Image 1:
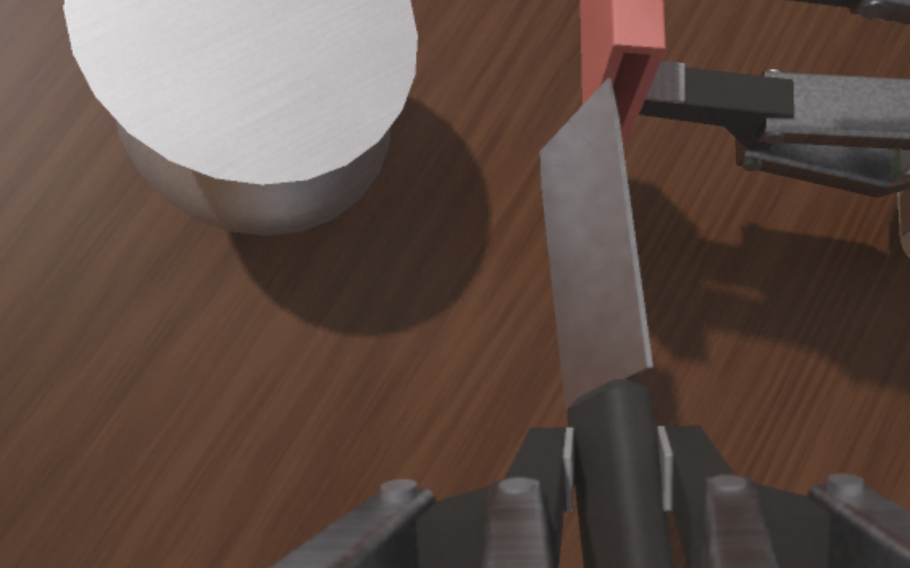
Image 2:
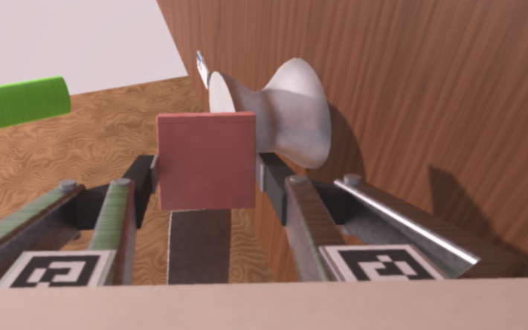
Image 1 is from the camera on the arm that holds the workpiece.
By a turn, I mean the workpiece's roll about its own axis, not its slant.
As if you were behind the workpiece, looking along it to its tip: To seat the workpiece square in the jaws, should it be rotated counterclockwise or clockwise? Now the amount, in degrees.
31 degrees counterclockwise
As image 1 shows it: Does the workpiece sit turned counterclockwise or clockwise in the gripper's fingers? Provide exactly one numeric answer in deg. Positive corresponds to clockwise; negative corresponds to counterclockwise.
31
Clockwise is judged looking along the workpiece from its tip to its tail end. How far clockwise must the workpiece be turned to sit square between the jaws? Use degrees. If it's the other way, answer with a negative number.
31
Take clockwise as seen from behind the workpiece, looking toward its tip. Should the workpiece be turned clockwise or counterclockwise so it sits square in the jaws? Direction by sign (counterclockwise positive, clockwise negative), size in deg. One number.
31
